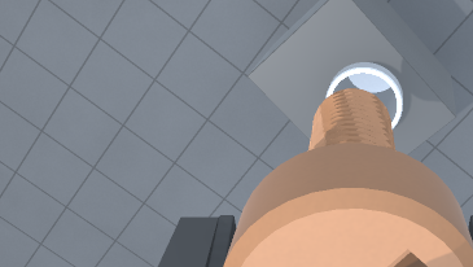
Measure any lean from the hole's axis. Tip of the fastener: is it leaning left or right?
Left.
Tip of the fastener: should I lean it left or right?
Right.
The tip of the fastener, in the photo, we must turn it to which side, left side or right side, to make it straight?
right
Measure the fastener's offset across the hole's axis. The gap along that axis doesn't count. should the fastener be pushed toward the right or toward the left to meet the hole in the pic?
toward the right
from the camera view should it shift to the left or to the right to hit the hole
to the right
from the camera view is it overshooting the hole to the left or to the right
to the left
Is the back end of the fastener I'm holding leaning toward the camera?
Yes.
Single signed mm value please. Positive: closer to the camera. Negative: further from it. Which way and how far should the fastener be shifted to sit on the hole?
-7
